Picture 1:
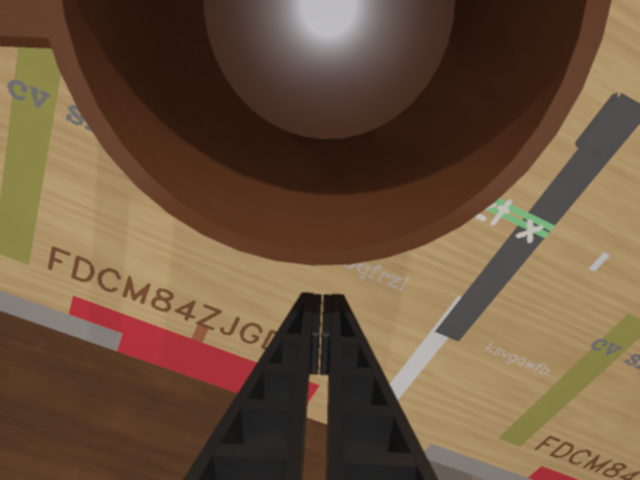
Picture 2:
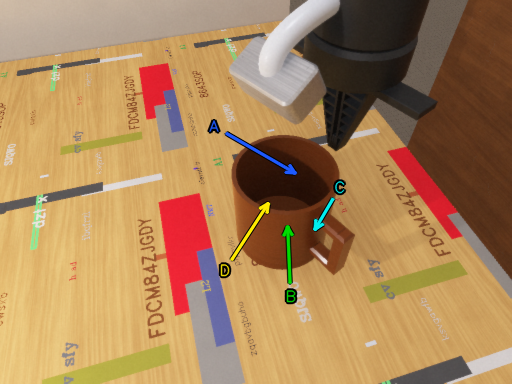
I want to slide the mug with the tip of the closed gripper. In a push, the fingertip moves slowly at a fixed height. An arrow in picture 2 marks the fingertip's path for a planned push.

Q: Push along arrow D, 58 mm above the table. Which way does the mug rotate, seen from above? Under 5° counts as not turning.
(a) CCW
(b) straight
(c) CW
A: c
